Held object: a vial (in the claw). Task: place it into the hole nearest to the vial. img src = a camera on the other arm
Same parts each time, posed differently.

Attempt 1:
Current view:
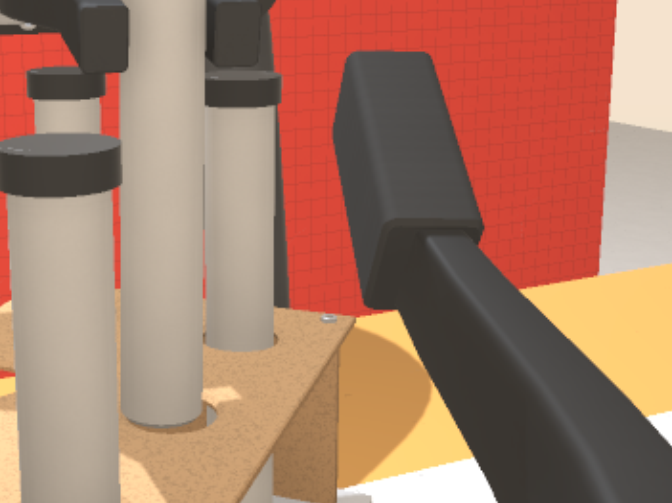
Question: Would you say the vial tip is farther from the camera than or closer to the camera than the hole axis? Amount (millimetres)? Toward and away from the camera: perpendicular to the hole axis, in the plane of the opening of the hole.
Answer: 2.9 mm closer
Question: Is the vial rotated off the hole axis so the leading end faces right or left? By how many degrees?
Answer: 1° left
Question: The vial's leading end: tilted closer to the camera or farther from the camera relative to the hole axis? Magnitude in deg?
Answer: 2° closer
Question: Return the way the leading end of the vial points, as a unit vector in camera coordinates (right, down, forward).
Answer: [0.00, 0.99, 0.16]

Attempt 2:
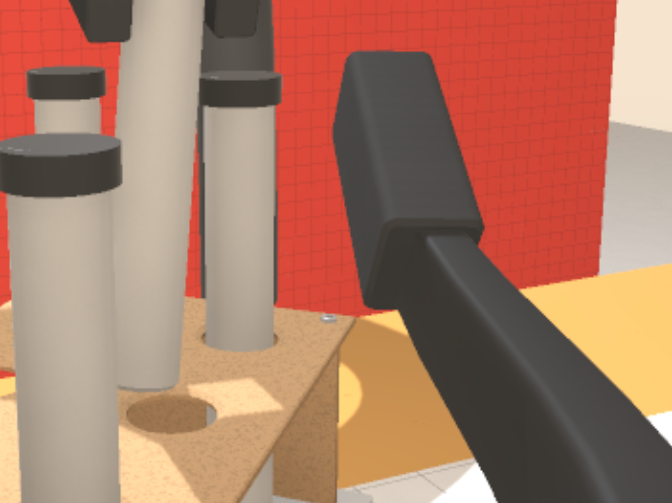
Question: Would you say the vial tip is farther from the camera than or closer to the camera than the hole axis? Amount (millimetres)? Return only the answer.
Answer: 2.0 mm farther
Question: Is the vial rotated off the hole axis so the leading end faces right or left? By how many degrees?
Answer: 5° left
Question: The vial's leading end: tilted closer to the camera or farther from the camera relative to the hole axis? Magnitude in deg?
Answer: 9° closer
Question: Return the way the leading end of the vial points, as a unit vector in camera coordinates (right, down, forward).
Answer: [-0.07, 1.00, 0.04]

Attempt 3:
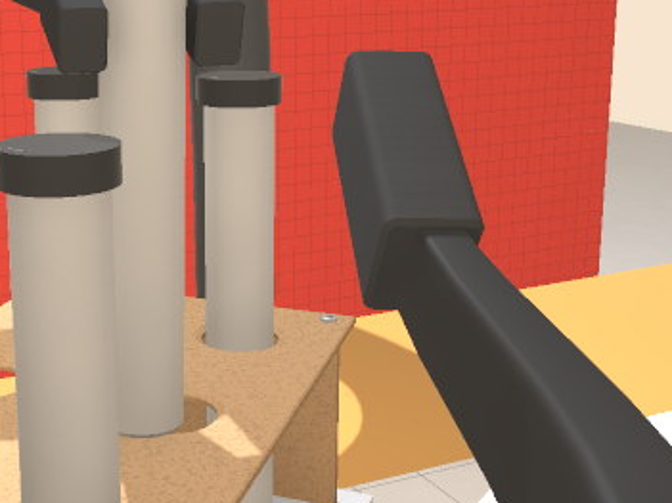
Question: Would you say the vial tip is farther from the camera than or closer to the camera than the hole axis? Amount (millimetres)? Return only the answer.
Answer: 7.5 mm closer
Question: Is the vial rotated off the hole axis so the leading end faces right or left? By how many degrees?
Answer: 1° left
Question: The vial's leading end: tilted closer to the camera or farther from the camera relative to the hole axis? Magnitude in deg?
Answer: 4° closer
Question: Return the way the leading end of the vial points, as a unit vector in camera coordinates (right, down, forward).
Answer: [0.00, 0.99, 0.13]

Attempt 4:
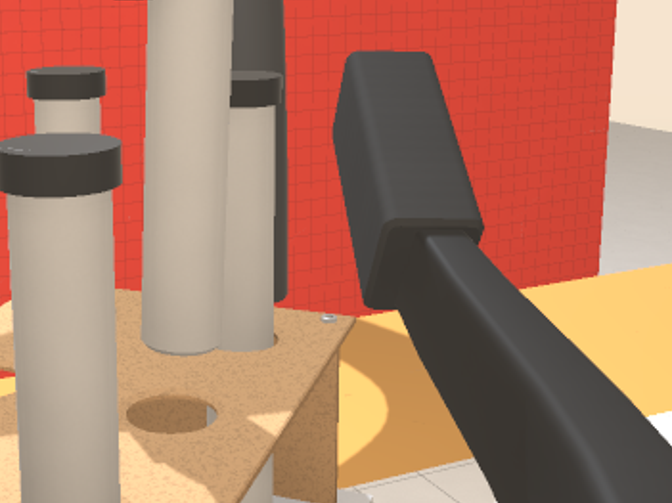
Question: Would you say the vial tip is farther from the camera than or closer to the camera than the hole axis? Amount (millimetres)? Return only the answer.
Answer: 1.9 mm farther
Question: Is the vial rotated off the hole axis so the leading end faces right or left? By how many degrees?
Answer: 2° left
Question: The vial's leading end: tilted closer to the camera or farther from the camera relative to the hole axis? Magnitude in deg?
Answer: 1° closer
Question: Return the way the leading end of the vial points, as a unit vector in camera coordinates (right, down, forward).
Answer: [-0.02, 0.98, 0.18]

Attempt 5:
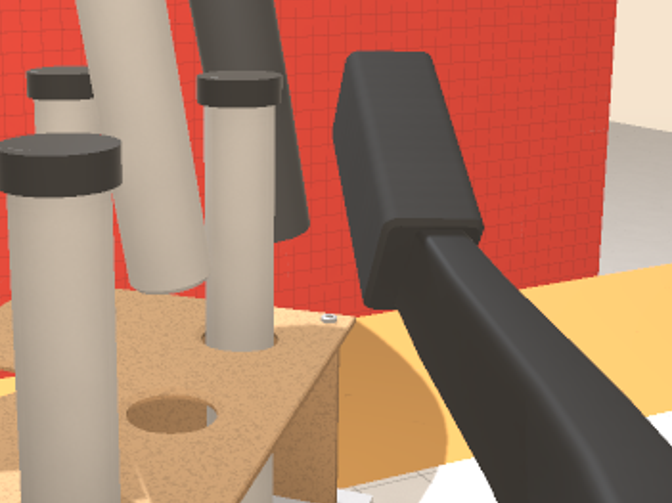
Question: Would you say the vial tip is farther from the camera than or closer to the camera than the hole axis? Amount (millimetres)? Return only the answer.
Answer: 2.7 mm closer
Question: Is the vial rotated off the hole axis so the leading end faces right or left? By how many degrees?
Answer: 9° right
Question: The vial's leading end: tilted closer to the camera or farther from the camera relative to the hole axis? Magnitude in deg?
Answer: 2° farther
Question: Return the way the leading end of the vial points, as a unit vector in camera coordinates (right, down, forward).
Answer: [0.18, 0.96, 0.23]

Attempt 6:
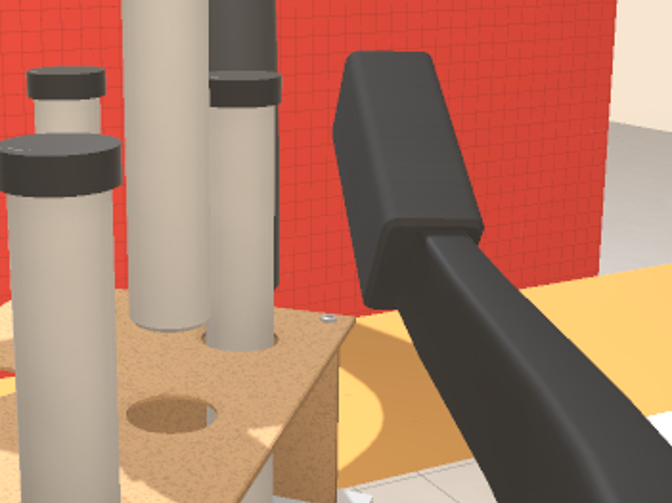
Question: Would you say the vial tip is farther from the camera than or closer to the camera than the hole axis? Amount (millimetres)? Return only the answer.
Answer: 0.0 mm
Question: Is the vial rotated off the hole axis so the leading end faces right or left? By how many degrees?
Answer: 0°
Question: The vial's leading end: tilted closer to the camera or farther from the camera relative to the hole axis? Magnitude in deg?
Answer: 0°
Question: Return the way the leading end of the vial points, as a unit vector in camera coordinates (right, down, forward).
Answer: [0.02, 0.98, 0.20]

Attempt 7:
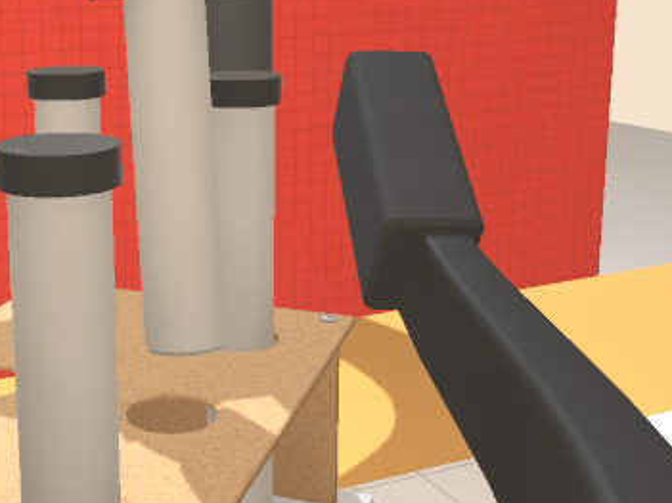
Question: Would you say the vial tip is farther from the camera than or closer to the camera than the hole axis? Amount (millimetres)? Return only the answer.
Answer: 0.3 mm farther
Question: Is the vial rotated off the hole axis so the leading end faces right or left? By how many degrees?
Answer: 3° right
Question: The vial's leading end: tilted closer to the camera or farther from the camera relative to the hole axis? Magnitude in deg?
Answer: 10° closer
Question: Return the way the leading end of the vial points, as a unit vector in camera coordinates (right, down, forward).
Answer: [0.06, 1.00, 0.02]
